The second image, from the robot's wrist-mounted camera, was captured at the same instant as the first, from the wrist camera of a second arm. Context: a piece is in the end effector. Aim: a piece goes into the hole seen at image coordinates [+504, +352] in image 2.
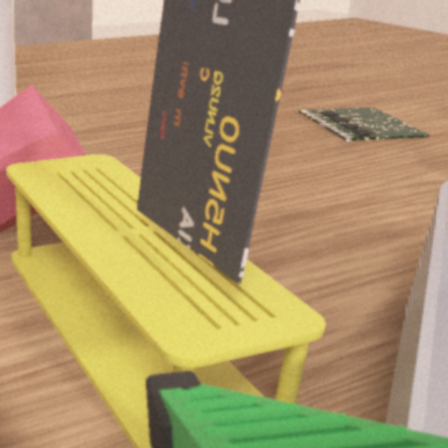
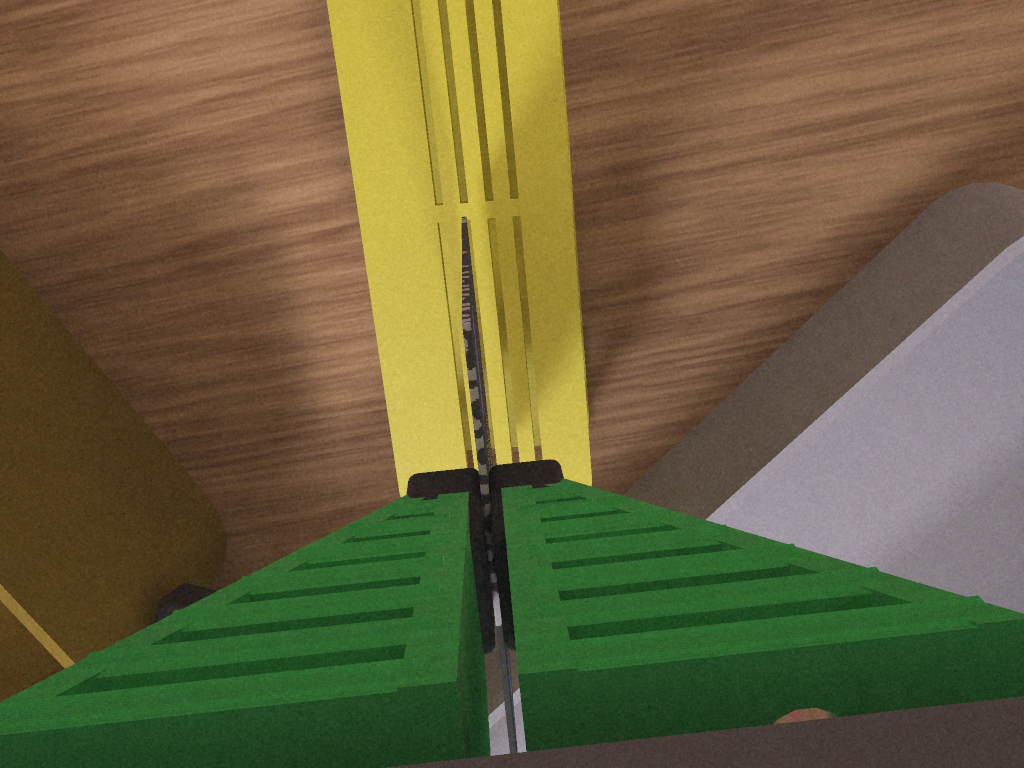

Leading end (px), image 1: [182, 242]
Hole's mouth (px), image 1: [198, 270]
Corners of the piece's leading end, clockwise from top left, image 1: [138, 211], [140, 211], [237, 282], [234, 282]
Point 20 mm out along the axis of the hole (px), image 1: [206, 198]
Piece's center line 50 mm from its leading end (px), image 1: [216, 33]
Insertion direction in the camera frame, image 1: [-0.01, 0.85, 0.52]
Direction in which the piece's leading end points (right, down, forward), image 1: [-0.09, 0.89, 0.44]
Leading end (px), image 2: [479, 355]
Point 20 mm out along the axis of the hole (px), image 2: [498, 387]
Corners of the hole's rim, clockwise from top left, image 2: [487, 222], [495, 221], [520, 470], [513, 471]
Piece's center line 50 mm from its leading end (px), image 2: [484, 445]
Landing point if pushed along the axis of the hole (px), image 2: [482, 343]
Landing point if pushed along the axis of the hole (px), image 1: [179, 269]

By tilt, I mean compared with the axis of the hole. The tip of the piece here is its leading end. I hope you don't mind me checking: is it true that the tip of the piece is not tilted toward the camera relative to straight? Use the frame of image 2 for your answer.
Yes

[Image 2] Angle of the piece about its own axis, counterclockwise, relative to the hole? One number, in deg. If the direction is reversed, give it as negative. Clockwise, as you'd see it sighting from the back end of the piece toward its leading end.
0

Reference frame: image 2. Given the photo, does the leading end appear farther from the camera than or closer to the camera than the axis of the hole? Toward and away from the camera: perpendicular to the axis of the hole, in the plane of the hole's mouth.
Closer

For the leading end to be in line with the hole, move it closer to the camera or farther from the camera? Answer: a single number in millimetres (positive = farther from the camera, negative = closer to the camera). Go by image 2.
+0.8

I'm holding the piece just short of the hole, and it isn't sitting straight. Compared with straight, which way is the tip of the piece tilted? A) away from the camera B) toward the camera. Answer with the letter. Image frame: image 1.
B
